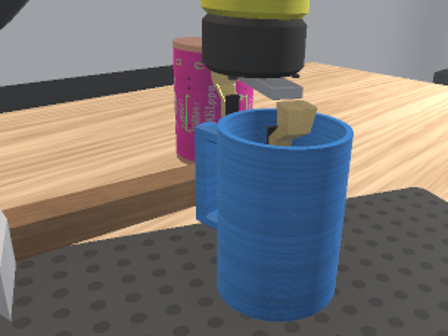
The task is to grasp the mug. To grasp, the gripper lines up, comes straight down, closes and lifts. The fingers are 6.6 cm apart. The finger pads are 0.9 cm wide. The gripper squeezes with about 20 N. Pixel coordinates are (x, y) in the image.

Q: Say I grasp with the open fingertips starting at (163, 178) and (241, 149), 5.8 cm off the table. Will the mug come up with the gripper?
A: Yes
